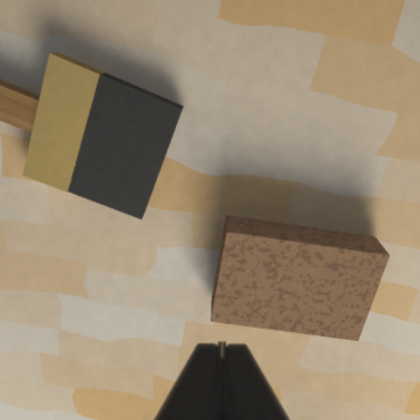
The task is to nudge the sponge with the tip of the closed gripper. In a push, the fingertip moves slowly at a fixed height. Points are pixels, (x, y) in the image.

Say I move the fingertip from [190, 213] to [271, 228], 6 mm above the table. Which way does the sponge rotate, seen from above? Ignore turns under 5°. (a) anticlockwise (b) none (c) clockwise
c
